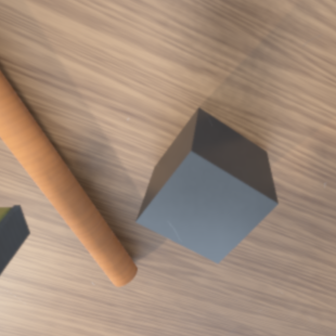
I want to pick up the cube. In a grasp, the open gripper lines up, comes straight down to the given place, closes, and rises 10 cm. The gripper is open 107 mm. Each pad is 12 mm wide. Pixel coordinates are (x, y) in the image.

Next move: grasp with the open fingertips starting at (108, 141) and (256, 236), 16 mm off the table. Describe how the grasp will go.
It's held firmly, and lifts cleanly.
